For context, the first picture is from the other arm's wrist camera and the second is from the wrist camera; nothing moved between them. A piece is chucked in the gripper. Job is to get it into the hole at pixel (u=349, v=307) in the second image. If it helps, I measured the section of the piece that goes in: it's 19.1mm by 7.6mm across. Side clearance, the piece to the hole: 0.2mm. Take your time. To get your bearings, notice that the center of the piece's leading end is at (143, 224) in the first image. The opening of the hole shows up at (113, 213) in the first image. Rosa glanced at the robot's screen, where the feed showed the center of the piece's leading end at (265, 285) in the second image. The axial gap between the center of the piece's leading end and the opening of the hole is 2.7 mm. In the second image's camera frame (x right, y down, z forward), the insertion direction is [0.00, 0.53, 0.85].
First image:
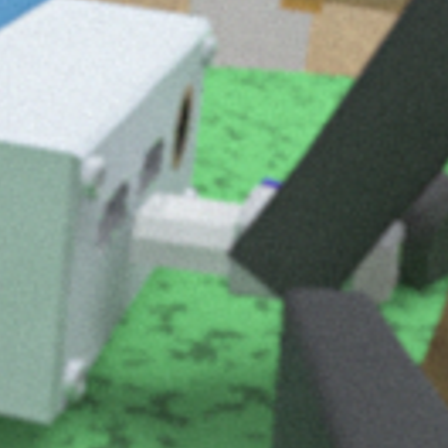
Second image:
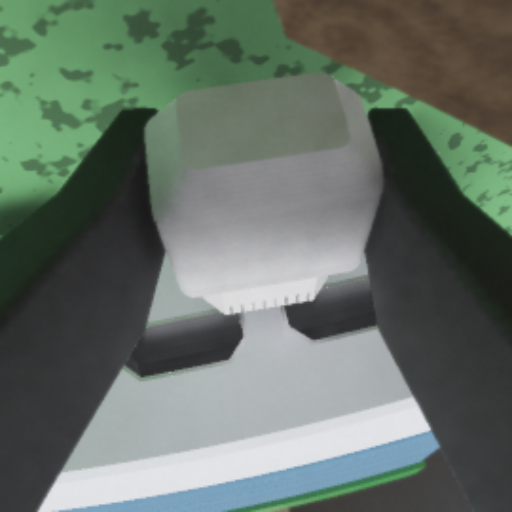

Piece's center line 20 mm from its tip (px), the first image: (257, 240)
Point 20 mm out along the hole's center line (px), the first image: (233, 236)
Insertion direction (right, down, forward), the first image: [-0.96, -0.22, 0.20]
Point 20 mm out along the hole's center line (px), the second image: (362, 249)
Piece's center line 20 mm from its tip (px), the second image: (263, 228)
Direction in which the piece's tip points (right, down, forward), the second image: [-0.02, 0.48, 0.88]
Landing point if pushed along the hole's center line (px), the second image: (265, 292)
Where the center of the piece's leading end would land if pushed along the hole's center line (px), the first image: (128, 221)
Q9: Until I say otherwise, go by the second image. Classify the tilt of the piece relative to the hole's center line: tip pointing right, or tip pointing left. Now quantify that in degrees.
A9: 1 degree left
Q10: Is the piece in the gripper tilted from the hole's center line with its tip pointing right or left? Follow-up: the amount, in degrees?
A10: 1 degree left
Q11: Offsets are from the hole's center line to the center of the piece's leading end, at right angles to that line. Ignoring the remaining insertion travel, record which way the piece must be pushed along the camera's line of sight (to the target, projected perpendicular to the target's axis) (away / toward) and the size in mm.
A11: Toward, 1.5 mm
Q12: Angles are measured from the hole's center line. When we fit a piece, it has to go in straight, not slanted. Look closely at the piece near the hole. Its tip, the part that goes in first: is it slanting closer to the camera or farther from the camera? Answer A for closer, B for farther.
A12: B
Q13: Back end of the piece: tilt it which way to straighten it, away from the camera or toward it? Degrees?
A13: Away from the camera, 3°
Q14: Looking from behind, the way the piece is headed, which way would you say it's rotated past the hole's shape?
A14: Clockwise.
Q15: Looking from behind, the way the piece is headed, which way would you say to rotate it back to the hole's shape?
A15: Counterclockwise.
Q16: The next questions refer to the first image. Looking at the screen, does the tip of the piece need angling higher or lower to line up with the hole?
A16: Higher
